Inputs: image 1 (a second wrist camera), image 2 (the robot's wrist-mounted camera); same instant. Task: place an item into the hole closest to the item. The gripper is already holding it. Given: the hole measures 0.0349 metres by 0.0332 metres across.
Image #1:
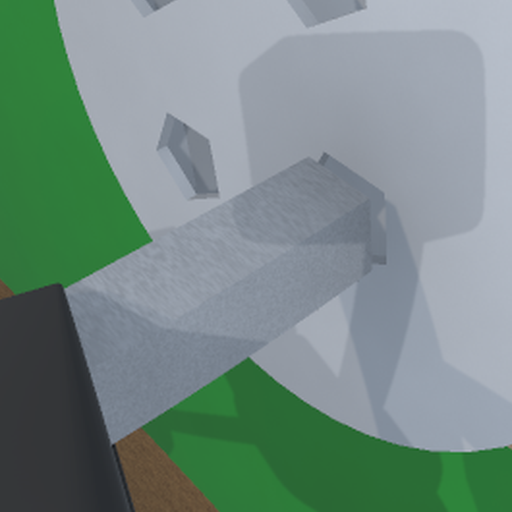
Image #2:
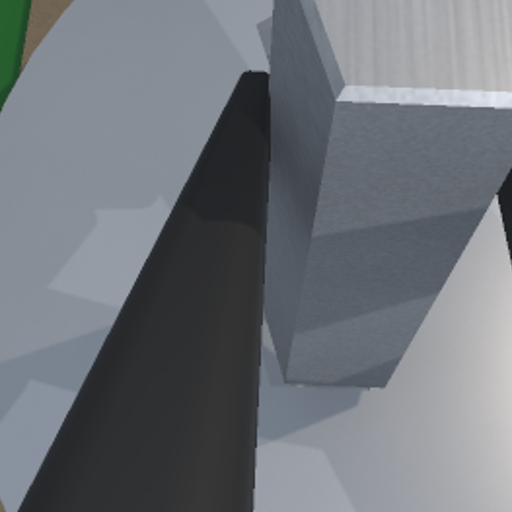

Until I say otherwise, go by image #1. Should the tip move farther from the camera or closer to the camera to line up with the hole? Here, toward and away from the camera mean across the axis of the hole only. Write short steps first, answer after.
Image #1: tip at (332, 217), hole at (344, 214)
Image #2: tip at (334, 319), hole at (320, 320)
Let g be the gap along the axis, d the offset away from image #1's camera, and s the offset downward in image #1
s ≈ -1.0 mm
In image #1 it looks 3.4 mm out along the axis: 0.74 g + 0.67 d = 3.4
In image #2 it looks 2.8 mm across the axis (right is positive): -0.8 d - 0.6 s = 2.8
Solving: g = 7.1 mm, d = -2.7 mm
Final answer: farther

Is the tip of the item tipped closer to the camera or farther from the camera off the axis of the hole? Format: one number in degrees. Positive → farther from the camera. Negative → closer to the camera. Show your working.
If it were straight, the item would be seen about 49° from end-on
It's seen about 49° from end-on
Its back end leans 49 - 49 = 0°
Final answer: 0
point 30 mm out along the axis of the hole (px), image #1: (272, 259)
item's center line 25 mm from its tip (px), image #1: (270, 256)
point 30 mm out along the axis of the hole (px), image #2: (331, 279)
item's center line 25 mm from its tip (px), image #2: (344, 284)
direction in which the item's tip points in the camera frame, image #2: [-0.01, 0.49, 0.87]
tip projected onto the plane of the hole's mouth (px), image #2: (331, 327)
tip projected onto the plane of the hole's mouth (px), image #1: (348, 207)

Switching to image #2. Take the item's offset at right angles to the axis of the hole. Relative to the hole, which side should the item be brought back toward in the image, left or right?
Left

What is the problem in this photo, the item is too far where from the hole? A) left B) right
B
